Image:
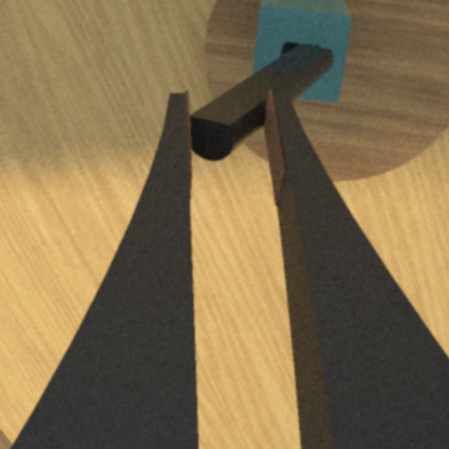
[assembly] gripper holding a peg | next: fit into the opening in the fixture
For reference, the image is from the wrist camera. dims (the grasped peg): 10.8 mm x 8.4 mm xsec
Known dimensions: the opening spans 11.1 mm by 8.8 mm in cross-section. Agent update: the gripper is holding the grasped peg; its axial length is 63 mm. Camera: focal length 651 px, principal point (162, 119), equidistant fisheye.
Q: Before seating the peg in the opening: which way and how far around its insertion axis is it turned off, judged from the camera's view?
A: counterclockwise 3°
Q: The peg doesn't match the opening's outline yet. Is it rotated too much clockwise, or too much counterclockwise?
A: It's rotated too much counterclockwise.
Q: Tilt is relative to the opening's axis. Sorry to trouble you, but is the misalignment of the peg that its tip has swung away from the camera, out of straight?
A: Yes
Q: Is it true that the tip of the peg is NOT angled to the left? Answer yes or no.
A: yes
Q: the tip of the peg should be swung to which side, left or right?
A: left
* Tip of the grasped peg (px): (314, 57)
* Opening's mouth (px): (300, 54)
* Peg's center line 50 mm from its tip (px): (237, 114)
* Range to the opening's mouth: 18.3 cm
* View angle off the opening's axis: 17°
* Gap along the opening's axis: 4 mm
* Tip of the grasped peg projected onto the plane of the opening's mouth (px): (314, 53)
